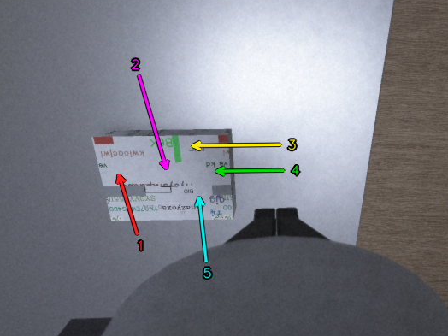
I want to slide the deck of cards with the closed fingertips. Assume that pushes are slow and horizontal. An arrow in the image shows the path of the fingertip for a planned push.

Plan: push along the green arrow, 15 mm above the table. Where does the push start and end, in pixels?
From (283, 170) to (217, 171)

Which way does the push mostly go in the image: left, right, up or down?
left

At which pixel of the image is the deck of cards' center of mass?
(171, 175)

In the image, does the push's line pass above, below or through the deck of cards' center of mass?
Through it

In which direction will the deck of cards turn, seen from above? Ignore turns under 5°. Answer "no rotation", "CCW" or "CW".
no rotation
